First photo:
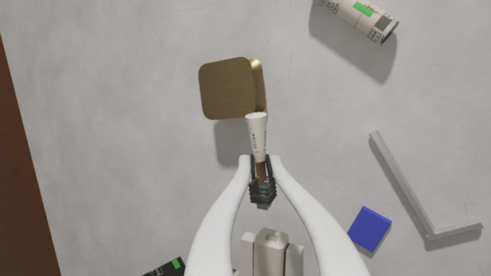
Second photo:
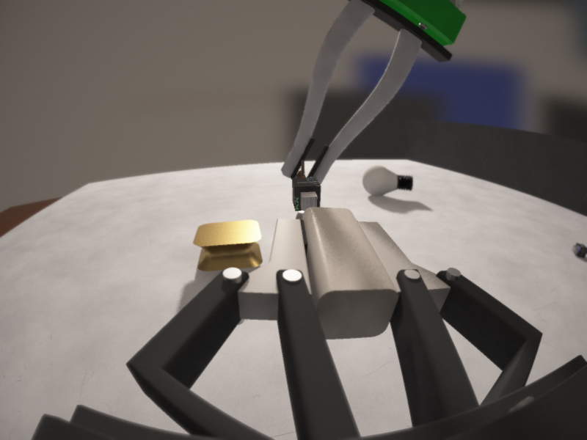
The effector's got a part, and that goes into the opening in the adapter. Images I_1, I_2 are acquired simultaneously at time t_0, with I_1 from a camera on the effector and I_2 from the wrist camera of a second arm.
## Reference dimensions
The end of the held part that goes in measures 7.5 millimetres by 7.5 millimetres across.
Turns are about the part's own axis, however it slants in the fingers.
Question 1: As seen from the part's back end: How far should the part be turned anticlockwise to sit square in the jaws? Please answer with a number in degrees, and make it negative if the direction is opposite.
28
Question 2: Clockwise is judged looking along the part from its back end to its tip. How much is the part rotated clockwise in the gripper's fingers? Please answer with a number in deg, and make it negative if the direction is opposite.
28
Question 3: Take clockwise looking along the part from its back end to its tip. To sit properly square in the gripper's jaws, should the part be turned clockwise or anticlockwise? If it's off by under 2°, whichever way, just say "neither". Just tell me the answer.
Anticlockwise
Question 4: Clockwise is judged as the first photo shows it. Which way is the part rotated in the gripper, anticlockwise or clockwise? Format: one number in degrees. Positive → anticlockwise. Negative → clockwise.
-28
